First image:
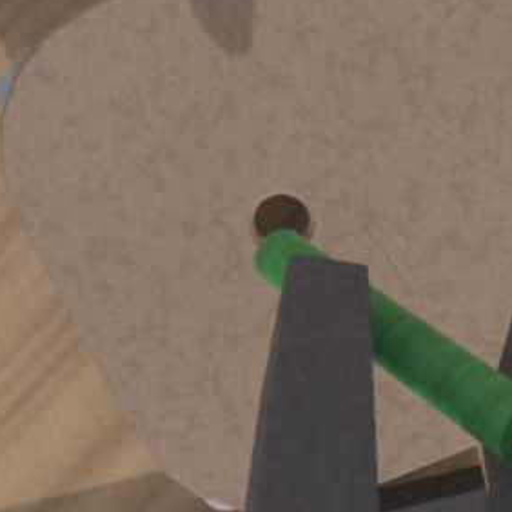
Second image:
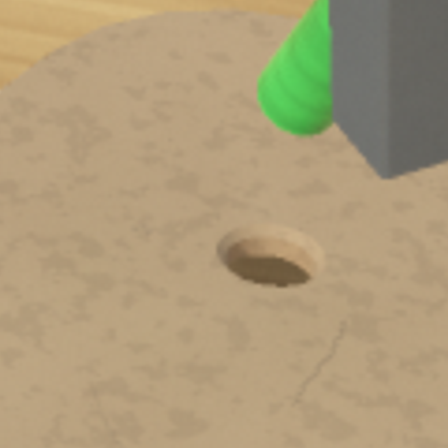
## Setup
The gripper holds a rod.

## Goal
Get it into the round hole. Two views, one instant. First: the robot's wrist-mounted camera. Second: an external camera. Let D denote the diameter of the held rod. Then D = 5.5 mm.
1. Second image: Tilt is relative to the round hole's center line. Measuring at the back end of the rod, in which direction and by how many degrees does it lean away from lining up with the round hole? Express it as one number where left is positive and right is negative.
-15°
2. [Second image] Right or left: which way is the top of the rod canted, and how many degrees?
Right, 15 degrees
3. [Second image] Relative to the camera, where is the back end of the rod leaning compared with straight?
Toward the camera
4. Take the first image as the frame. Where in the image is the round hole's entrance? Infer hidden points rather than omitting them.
[281, 223]
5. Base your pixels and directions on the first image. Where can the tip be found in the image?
[279, 256]
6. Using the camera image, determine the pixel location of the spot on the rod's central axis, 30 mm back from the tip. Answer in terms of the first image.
[471, 393]
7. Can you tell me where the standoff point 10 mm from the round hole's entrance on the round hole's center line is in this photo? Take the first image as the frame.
[281, 256]
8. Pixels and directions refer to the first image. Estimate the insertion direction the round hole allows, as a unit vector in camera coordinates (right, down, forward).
[-0.07, -0.38, 0.92]
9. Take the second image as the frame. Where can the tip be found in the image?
[298, 96]
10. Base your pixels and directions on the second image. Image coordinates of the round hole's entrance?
[271, 255]
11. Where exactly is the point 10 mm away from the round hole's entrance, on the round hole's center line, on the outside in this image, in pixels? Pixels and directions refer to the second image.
[290, 123]
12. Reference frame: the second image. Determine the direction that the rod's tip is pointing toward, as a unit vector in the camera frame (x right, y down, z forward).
[-0.21, 0.46, 0.86]
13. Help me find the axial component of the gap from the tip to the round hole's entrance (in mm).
12 mm
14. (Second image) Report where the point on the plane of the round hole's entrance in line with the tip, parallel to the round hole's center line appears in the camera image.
[276, 250]
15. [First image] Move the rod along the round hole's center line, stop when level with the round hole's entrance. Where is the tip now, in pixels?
[278, 217]
